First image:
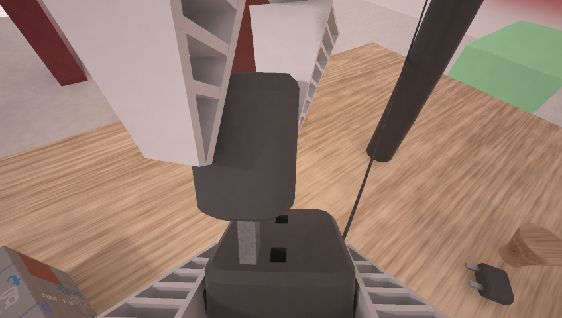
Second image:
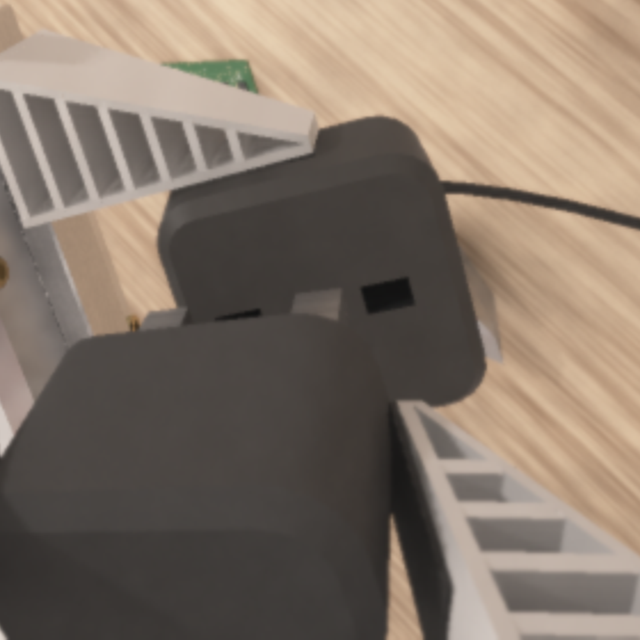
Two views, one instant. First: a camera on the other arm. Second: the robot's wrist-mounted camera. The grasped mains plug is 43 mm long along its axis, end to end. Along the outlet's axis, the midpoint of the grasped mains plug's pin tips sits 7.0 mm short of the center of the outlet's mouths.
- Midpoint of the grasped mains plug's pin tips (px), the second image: (245, 310)
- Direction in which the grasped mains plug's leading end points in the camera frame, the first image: [-0.02, 0.94, 0.35]
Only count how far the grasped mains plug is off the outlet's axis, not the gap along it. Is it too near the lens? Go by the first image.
Yes
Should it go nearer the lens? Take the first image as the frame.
No
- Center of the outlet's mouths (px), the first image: (280, 234)
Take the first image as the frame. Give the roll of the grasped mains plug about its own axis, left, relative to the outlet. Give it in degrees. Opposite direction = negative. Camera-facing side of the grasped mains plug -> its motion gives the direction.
0
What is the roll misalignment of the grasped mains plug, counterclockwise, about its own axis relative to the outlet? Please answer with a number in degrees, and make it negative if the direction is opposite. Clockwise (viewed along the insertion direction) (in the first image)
0
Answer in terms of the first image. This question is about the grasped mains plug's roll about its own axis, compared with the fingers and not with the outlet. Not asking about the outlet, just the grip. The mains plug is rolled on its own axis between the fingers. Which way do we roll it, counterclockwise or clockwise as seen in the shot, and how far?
Clockwise, 17°
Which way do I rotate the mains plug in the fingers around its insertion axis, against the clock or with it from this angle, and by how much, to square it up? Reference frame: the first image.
With the clock, 17°
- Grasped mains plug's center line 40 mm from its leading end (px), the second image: (161, 571)
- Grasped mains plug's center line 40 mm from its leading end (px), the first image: (252, 87)
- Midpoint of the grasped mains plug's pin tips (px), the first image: (256, 227)
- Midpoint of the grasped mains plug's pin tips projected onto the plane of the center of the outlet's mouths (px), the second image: (247, 284)
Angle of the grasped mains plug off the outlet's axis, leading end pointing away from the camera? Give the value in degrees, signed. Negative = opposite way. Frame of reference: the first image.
10
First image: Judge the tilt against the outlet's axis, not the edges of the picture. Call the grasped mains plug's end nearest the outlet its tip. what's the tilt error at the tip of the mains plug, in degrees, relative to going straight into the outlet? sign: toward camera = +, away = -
-10°
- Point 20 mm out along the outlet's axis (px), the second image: (321, 401)
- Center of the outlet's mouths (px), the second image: (313, 311)
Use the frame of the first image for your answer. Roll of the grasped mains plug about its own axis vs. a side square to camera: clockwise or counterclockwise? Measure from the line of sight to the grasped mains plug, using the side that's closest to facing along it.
Clockwise
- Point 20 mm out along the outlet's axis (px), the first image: (280, 177)
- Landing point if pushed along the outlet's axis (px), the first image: (257, 248)
